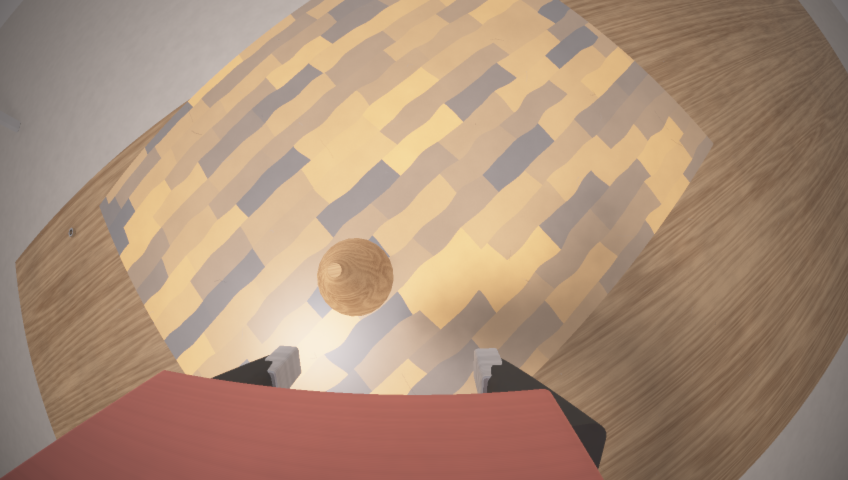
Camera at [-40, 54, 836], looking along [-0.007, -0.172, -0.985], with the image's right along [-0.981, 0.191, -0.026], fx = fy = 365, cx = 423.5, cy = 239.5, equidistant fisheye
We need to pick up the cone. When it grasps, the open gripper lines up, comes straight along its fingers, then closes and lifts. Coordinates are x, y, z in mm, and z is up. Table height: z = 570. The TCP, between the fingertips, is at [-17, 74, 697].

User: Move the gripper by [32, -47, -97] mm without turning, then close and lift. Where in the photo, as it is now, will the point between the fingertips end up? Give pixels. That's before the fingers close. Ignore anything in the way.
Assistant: [343, 277]

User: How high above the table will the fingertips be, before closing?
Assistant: 30 mm

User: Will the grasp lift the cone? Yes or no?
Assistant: Yes

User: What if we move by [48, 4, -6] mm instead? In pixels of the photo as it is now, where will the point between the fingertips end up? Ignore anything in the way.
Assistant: [279, 384]

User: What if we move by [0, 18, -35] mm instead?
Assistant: [401, 388]

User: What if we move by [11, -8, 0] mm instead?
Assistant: [354, 349]

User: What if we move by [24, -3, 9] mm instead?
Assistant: [315, 368]
